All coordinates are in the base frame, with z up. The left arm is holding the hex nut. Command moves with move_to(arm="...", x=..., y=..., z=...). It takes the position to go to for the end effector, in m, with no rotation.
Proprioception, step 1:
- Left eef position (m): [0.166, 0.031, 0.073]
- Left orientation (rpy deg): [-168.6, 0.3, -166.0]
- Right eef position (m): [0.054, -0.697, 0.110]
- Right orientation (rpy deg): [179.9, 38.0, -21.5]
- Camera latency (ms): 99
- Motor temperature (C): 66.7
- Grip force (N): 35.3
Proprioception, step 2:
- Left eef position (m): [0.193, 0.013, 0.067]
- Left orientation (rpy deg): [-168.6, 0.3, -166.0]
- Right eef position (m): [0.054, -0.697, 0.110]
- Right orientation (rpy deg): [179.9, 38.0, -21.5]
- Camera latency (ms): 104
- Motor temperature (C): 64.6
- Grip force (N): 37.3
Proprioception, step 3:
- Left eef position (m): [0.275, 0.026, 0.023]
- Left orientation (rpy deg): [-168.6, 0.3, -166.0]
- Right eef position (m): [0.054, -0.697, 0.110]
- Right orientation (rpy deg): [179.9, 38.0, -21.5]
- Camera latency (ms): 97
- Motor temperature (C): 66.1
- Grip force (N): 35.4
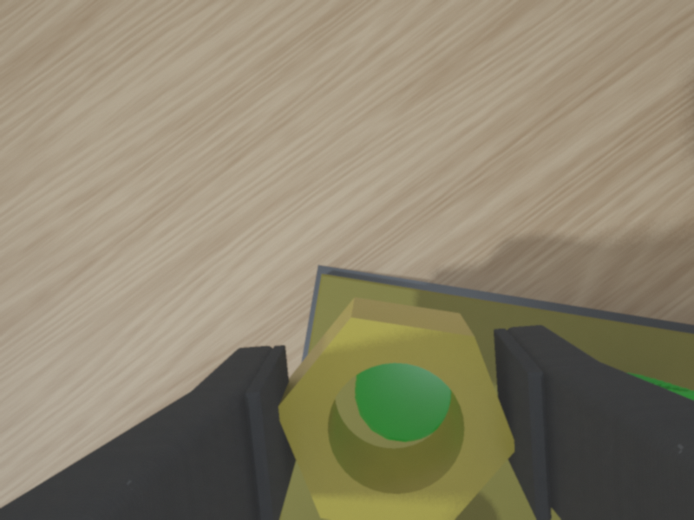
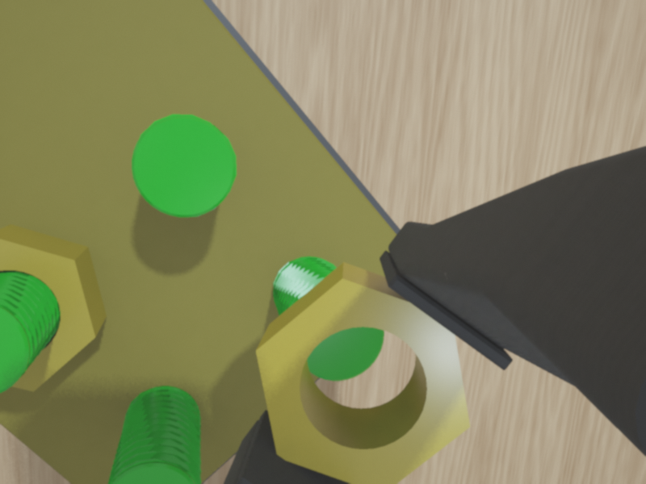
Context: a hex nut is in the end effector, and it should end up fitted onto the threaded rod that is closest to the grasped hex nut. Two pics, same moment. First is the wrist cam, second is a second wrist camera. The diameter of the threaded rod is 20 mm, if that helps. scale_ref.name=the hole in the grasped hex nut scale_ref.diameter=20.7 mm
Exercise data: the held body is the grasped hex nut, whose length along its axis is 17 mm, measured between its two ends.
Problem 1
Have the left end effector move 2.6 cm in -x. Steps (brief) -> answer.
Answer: Now at [0.275, 0.026, 0.023]
Move by [-0.026, 0.000, 0.000]
x: 0.275 - 0.026 = 0.249
y: 0.026 + 0.000 = 0.026
z: 0.023 + 0.000 = 0.023
Answer: move_to(arm="left", x=0.249, y=0.026, z=0.023)
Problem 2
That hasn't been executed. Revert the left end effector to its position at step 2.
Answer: move_to(arm="left", x=0.193, y=0.013, z=0.067)
